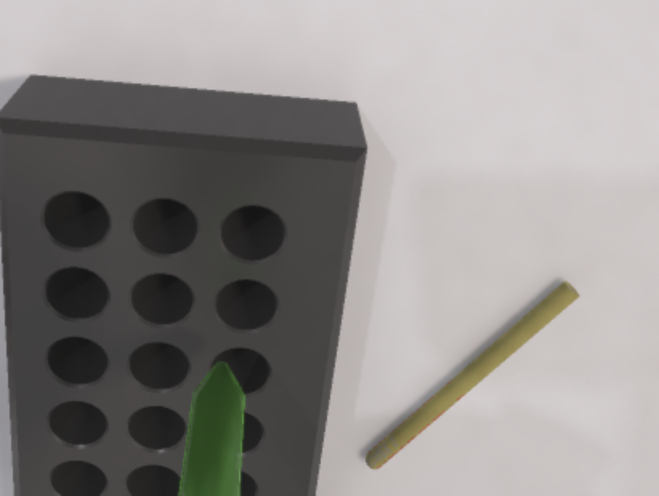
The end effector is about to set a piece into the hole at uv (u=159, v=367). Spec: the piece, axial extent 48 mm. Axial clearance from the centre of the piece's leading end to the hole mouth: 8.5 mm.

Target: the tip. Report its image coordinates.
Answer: (221, 366)
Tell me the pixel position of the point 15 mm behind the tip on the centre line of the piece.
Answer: (215, 430)
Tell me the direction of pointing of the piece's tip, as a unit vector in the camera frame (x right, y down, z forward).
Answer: [-0.02, -0.39, 0.92]
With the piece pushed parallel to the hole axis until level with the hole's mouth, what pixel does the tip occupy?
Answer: (224, 335)
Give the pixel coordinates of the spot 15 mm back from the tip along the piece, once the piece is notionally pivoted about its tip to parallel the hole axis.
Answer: (215, 430)
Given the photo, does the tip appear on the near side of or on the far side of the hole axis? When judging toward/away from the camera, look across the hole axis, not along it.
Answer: Near side
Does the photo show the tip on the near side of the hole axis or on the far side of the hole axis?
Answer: Near side
